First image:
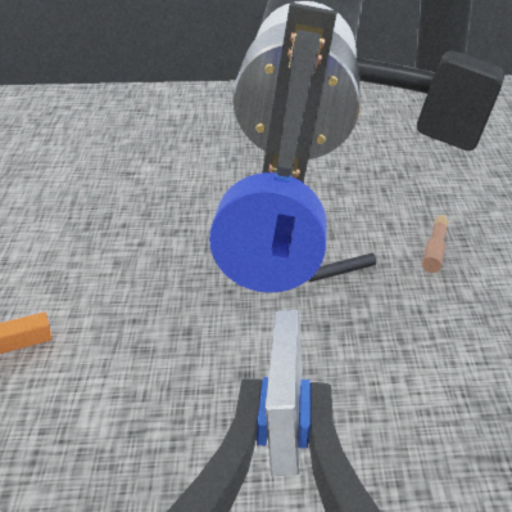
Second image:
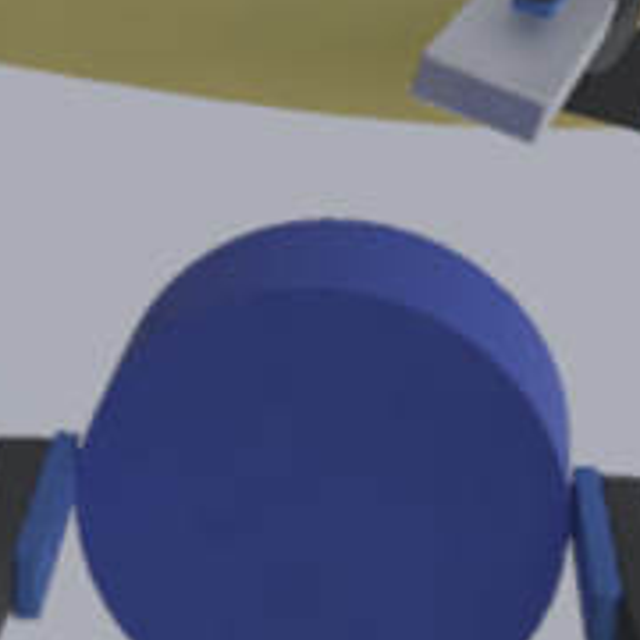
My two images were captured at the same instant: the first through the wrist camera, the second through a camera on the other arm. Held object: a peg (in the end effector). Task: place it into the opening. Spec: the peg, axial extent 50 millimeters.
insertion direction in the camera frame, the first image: [0.03, -0.44, 0.90]
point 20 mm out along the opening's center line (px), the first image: (278, 264)
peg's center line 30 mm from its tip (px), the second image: (528, 33)

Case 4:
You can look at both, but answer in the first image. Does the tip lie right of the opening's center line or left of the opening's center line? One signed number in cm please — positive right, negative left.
0.6

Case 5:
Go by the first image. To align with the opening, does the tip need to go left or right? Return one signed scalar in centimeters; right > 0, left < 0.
-0.6

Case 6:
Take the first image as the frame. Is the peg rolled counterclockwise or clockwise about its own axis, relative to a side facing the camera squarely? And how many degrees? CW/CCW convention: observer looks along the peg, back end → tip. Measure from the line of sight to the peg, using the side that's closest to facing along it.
counterclockwise, 7°

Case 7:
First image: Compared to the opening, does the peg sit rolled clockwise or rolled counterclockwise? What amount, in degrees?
counterclockwise, 14°

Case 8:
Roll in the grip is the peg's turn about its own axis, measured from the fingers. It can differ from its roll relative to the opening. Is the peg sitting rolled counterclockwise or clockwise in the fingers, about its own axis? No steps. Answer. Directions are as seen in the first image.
counterclockwise
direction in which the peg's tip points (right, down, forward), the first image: [-0.01, -0.27, 0.96]
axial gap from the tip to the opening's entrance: 6.6 cm
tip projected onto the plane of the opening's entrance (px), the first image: (300, 228)
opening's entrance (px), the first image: (283, 236)
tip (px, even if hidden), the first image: (289, 338)
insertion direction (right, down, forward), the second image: [-0.07, 0.26, -0.96]
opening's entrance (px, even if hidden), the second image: (390, 384)

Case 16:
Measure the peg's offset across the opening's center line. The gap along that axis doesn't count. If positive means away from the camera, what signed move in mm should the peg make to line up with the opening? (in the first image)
+4 mm

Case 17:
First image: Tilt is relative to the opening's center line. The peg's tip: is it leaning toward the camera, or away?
away

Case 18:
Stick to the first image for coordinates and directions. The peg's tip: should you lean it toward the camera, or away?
toward
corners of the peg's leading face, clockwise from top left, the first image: (277, 311), (297, 310), (300, 364), (281, 365)
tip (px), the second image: (478, 100)
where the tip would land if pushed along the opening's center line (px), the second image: (444, 333)

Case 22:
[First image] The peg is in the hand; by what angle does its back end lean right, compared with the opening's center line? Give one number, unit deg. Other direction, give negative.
1
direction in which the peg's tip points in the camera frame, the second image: [-0.26, 0.24, -0.94]
